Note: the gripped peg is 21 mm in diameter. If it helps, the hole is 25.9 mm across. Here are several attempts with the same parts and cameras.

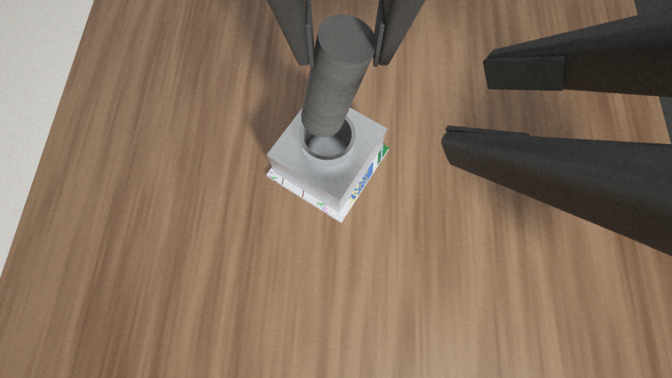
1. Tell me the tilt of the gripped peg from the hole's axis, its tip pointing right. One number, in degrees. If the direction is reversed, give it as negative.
-11.6

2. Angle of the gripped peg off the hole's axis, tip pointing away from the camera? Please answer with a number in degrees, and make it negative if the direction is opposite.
-0.7

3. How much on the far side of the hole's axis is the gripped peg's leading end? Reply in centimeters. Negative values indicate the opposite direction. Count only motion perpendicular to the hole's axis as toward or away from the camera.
+0.20
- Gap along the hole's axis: 1.34 cm

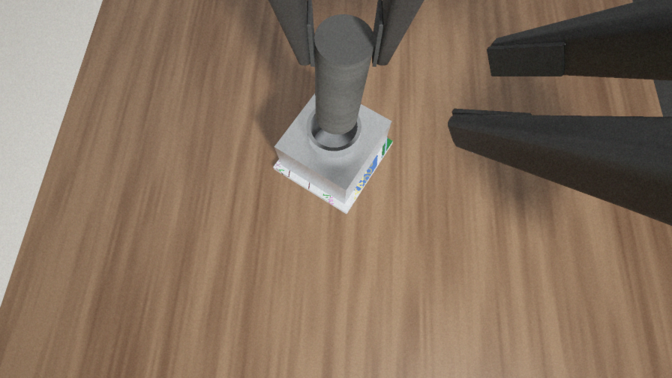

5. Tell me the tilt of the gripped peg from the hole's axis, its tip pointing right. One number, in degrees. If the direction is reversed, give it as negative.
-2.8

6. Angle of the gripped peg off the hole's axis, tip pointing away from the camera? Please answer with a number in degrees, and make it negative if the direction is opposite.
+1.5

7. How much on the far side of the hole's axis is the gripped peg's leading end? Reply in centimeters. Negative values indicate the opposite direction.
-0.27
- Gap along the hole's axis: 1.58 cm
